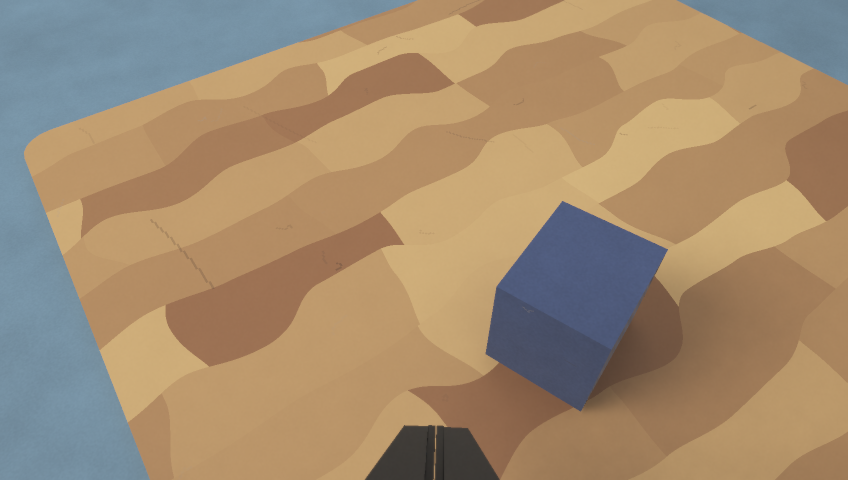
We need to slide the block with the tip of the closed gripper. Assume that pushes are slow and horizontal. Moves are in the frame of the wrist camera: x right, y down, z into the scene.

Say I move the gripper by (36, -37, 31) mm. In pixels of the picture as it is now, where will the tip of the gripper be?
(560, 265)

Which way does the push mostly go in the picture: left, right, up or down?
up

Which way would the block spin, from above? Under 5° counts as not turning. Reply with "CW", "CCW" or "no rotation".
CW

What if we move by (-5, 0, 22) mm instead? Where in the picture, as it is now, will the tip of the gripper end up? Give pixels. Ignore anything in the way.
(415, 406)

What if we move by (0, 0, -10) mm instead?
(436, 450)
